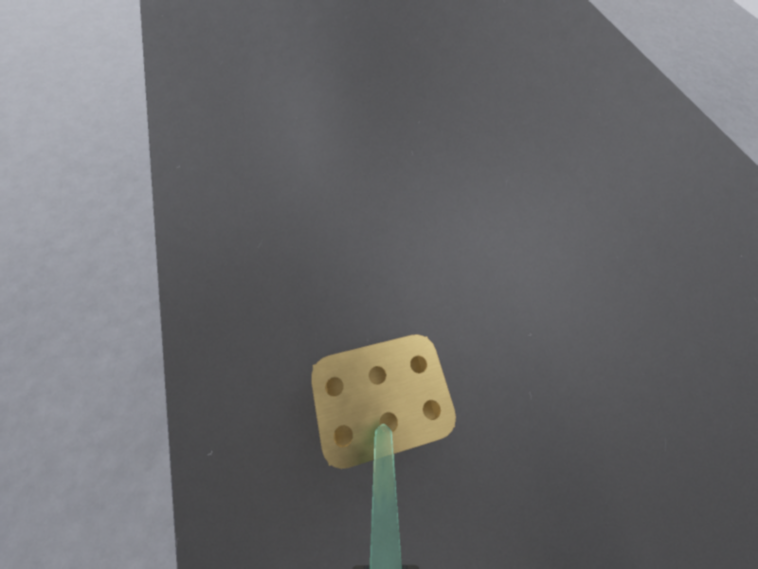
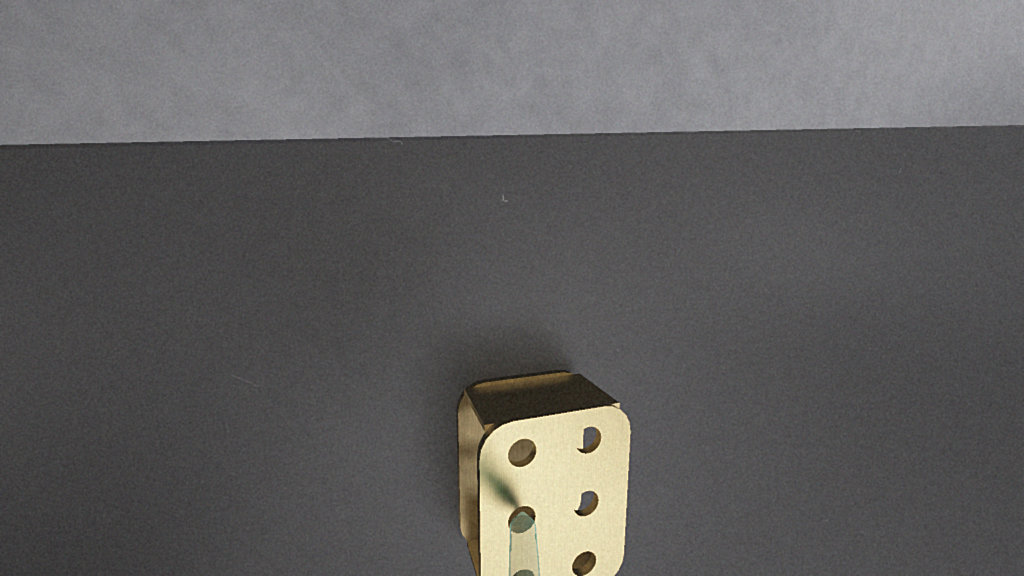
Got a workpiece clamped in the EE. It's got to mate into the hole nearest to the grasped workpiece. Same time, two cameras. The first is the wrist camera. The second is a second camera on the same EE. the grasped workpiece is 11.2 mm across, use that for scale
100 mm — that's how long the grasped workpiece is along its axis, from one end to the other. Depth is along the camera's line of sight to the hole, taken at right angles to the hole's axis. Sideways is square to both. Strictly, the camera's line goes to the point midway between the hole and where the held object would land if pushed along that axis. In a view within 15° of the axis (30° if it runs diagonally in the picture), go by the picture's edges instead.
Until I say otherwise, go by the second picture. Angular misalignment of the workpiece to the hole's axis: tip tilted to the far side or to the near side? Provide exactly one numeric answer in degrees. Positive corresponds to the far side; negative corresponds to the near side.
+16.6
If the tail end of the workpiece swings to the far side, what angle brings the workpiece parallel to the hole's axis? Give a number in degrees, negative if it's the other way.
+16.6
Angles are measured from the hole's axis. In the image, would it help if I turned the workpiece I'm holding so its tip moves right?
No
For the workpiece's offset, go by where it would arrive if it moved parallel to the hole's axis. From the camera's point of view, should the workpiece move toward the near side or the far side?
Toward the far side.
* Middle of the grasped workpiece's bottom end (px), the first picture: (383, 425)
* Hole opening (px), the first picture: (388, 422)
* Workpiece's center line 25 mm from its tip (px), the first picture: (383, 448)
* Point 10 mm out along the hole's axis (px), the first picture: (390, 424)
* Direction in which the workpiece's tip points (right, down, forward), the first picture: [0.01, -0.01, 1.00]
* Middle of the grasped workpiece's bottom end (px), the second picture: (522, 514)
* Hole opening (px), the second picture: (521, 519)
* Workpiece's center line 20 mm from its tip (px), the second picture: (523, 543)
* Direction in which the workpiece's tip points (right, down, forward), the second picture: [0.01, -0.01, 1.00]
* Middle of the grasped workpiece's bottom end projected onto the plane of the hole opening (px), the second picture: (520, 511)
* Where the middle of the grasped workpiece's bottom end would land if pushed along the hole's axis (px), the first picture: (383, 425)
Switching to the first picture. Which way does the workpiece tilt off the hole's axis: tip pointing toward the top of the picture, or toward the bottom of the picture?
Up
